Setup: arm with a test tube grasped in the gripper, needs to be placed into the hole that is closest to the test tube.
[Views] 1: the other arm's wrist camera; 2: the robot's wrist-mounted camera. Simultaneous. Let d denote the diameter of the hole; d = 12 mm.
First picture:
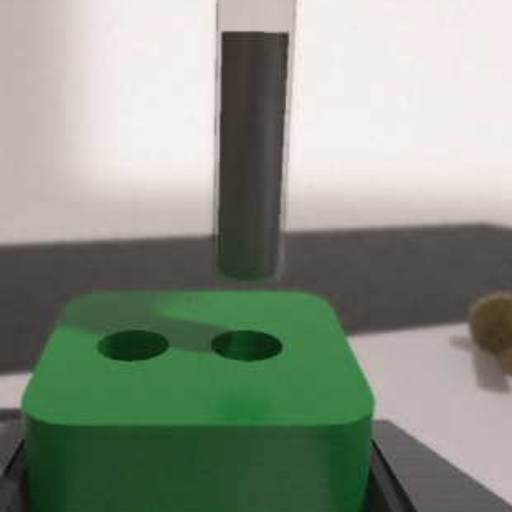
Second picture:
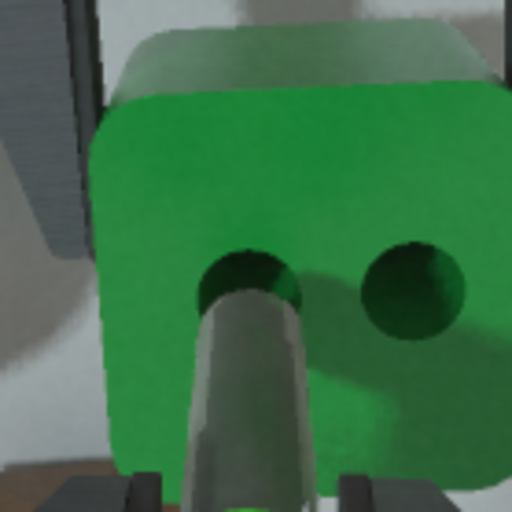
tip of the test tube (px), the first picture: (247, 276)
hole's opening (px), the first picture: (246, 345)
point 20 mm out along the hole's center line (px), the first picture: (249, 227)
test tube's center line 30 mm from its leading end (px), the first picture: (253, 78)
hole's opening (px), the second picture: (248, 299)
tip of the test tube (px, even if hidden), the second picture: (251, 335)
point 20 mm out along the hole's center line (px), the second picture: (249, 364)
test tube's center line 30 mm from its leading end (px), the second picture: (250, 458)
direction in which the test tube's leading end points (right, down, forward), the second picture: [0.00, -0.25, 0.97]
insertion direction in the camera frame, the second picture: [-0.01, -0.25, 0.97]
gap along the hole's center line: 12.0 mm
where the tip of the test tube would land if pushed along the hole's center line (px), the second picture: (250, 298)
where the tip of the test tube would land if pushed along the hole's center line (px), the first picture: (245, 345)
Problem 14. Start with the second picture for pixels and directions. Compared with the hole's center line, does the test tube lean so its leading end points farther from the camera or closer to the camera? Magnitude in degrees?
0 degrees
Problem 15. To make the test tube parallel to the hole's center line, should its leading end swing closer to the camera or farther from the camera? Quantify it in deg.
0 degrees
